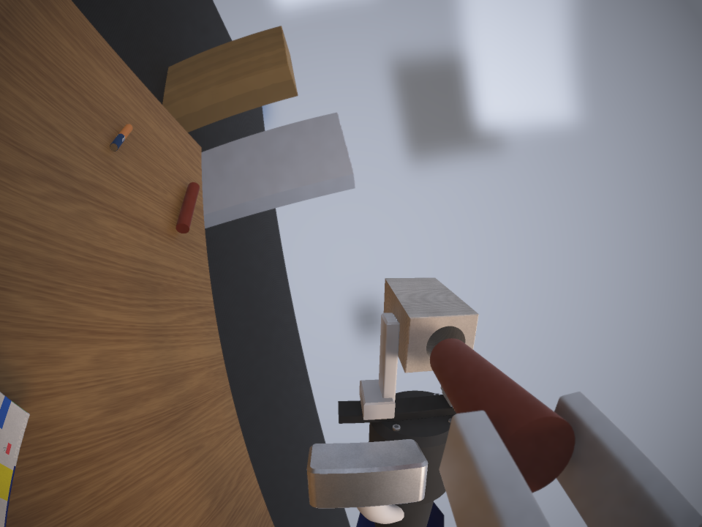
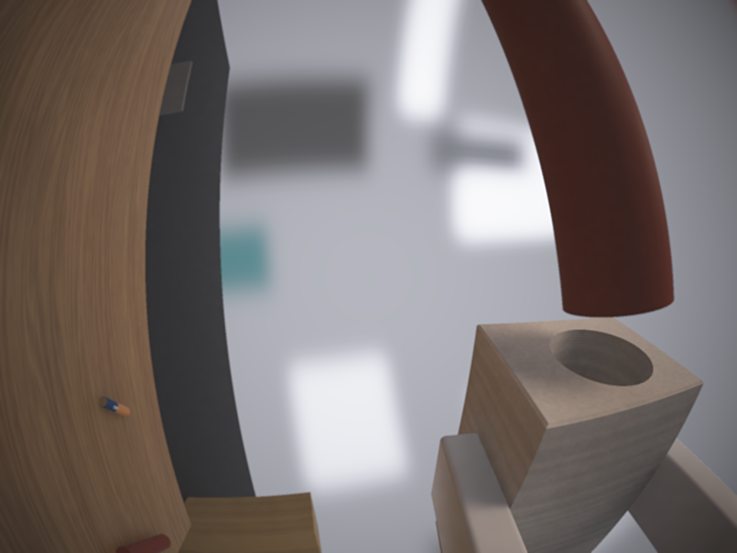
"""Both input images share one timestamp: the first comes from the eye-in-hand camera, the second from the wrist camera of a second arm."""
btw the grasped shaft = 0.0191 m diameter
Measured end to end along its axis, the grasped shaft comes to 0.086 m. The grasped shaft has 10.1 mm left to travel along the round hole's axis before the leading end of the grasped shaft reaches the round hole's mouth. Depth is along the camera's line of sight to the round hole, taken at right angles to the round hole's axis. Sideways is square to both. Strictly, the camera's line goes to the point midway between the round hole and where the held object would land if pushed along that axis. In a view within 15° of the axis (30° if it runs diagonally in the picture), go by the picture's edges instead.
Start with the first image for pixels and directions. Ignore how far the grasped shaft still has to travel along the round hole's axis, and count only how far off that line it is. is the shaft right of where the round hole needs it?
no
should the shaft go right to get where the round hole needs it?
yes
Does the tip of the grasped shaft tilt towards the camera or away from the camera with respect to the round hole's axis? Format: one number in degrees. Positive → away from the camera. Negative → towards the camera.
18
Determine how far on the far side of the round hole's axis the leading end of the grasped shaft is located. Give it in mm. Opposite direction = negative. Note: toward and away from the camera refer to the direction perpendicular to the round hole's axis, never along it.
0.6
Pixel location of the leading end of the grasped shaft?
(450, 358)
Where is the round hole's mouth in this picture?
(446, 345)
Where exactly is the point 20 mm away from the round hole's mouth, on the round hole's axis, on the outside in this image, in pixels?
(461, 365)
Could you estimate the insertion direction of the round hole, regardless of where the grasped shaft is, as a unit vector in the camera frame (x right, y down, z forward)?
[-0.06, -0.21, 0.98]
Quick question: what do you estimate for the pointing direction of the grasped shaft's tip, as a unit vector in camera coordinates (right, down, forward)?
[0.10, 0.05, 0.99]
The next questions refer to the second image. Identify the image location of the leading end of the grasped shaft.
(618, 302)
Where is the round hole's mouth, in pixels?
(602, 353)
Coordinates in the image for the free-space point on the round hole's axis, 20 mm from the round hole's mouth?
(627, 238)
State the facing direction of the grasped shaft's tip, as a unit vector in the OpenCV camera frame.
[0.15, 0.99, 0.02]
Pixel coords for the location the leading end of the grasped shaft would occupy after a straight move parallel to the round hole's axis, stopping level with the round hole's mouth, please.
(602, 359)
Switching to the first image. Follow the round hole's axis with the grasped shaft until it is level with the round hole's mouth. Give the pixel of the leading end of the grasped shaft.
(443, 348)
